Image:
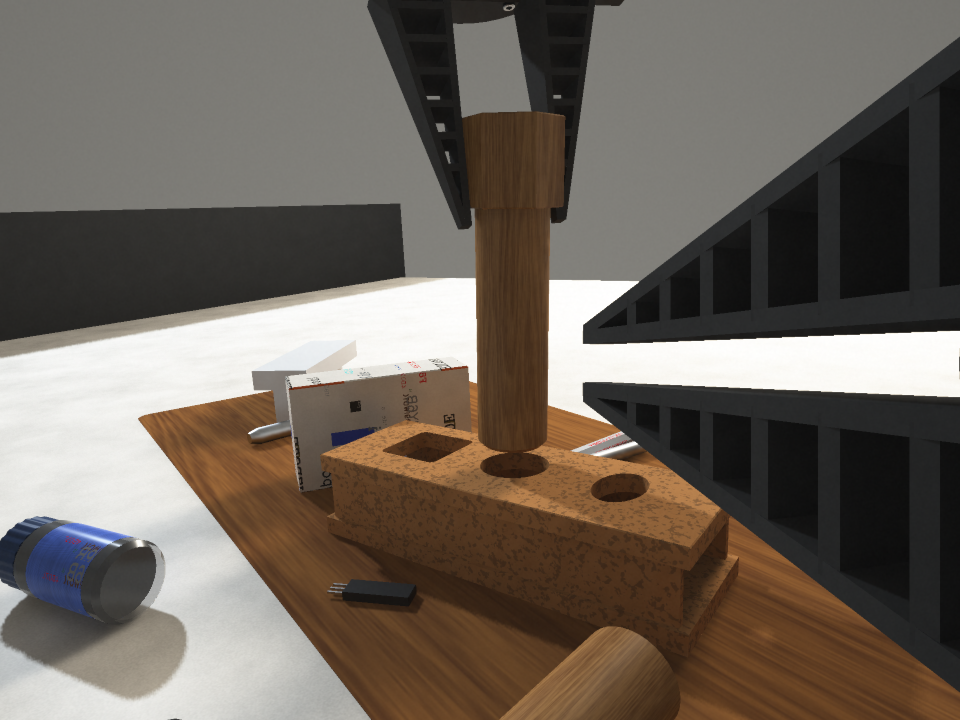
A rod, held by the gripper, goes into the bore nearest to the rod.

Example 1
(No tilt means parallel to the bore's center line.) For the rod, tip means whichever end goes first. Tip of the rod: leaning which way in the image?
Left
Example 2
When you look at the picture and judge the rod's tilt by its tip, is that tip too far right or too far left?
The tip is too far left.
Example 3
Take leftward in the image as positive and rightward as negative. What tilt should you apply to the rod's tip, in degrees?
-2°
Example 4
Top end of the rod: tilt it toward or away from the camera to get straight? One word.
away
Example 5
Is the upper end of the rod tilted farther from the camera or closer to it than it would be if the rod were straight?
closer
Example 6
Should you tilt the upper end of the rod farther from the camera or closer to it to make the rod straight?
farther
